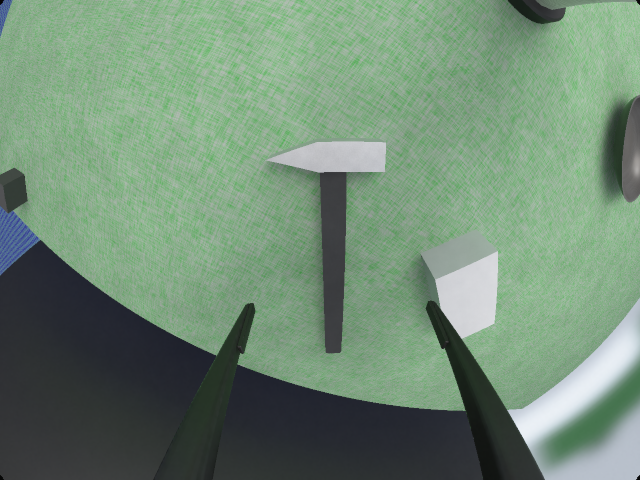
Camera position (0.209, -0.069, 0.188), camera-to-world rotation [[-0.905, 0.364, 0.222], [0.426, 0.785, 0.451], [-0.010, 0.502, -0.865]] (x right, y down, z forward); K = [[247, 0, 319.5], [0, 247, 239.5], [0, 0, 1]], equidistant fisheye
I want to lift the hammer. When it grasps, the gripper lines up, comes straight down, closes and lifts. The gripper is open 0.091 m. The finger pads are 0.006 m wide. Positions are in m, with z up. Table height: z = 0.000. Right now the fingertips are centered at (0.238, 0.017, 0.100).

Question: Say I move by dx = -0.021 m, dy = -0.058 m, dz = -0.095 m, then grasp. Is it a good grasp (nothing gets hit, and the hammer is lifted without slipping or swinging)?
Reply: No.

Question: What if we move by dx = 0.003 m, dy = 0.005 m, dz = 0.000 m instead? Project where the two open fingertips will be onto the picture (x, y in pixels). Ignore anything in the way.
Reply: (254, 314) and (422, 311)

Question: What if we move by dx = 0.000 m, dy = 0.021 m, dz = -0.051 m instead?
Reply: (285, 275) and (409, 274)

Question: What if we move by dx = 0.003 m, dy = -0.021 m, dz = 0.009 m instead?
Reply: (222, 291) and (420, 291)

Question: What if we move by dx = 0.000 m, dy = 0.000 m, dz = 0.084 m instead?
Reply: (214, 473) and (480, 458)
